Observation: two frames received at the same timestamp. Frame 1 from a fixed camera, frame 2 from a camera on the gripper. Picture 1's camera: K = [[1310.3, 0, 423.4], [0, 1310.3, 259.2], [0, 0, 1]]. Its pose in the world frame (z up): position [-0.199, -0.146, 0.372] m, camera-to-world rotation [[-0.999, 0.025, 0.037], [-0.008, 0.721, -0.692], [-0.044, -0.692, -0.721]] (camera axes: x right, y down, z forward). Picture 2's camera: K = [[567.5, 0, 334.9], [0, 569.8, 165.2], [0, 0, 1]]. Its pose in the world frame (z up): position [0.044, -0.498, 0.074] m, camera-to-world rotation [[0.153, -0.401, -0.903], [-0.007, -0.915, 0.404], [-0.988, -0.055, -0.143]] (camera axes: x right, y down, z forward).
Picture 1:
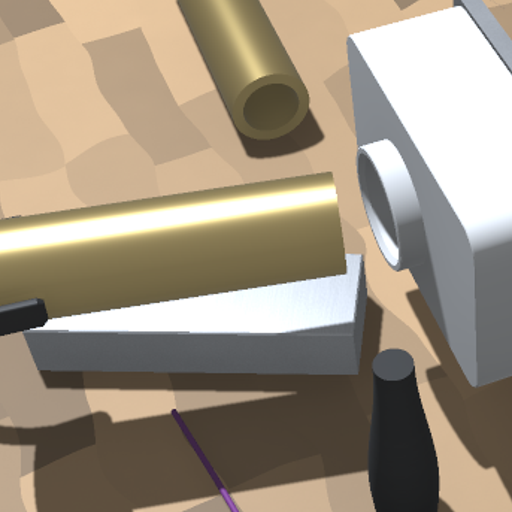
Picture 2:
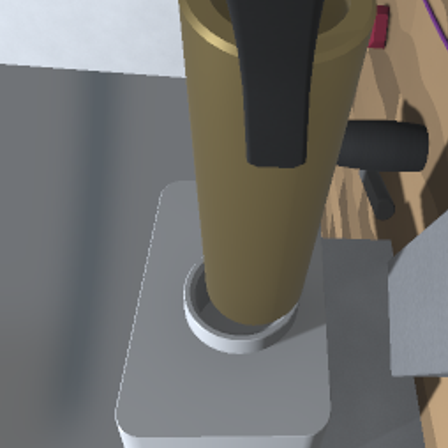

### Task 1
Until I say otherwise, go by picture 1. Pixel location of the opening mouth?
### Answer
(377, 209)
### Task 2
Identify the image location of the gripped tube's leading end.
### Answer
(339, 222)
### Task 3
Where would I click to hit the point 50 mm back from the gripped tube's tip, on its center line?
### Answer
(187, 245)
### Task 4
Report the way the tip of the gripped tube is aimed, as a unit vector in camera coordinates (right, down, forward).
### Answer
[0.98, -0.15, 0.09]
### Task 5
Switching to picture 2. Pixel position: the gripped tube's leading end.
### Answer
(255, 277)
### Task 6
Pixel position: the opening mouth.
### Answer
(243, 288)
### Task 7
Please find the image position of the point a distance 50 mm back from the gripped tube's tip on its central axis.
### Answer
(261, 206)
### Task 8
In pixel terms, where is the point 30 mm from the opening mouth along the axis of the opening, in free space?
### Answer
(245, 237)
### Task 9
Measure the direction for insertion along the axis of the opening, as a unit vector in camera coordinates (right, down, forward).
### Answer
[-0.14, 0.71, 0.69]
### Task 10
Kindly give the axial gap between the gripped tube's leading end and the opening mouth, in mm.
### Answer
12 mm
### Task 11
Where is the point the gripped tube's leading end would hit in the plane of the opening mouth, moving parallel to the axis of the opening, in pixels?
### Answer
(254, 296)
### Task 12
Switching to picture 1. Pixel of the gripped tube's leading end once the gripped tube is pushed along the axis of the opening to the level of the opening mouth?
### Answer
(374, 212)
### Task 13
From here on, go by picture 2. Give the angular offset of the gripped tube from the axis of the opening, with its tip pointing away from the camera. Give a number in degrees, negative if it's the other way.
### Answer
+12
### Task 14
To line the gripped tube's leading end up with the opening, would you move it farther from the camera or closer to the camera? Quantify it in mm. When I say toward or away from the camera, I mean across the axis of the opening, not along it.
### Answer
farther, 4 mm
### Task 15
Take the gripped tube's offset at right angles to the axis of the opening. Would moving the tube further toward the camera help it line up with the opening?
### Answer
No
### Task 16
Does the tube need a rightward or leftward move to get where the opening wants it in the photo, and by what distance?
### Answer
Leftward, 4 mm
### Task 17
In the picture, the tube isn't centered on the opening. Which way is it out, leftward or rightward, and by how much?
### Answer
Rightward, 4 mm
